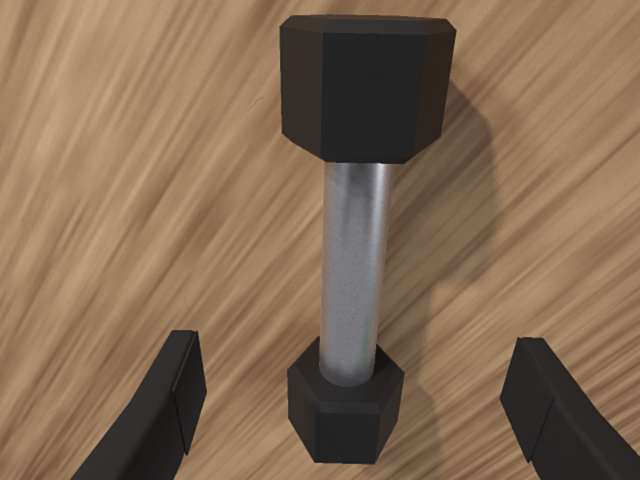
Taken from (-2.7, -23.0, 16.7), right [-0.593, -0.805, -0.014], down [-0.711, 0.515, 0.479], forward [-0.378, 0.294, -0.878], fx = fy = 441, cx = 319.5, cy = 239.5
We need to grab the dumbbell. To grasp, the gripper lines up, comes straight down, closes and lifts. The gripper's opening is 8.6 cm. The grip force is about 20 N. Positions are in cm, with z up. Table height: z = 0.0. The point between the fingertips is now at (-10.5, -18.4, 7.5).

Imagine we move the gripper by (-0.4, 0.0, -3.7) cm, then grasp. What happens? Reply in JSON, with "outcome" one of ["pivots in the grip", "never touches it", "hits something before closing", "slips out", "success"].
{"outcome": "never touches it"}

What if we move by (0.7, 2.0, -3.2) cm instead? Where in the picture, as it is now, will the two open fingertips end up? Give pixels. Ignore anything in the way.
(169, 309) and (412, 314)

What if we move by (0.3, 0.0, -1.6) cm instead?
(207, 319) and (484, 325)

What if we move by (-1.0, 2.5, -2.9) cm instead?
(191, 351) and (426, 356)

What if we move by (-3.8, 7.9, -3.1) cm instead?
(148, 443) and (348, 447)
